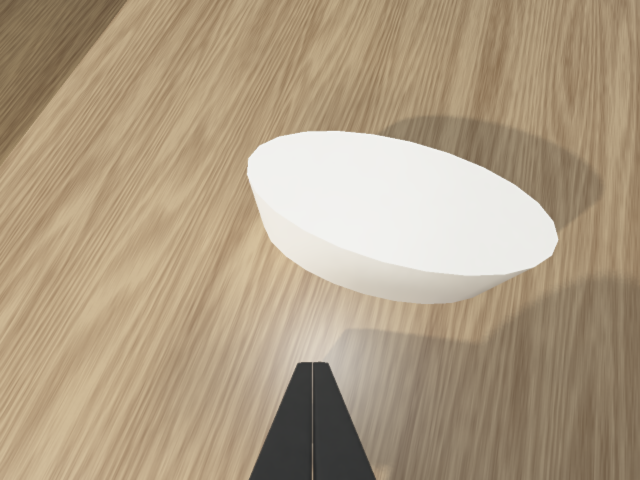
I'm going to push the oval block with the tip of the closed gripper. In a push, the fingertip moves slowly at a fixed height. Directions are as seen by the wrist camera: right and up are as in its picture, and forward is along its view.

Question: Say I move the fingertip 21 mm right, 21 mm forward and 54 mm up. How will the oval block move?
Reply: It slides, and turns clockwise by about 20° (seen from above).

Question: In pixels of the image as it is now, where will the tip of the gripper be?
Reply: [369, 208]

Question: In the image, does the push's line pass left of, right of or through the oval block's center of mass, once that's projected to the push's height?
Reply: Left of it
